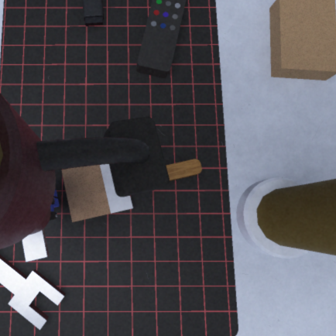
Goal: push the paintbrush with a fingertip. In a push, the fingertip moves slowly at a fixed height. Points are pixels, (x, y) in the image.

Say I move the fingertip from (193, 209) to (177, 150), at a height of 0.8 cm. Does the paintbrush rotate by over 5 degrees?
Yes
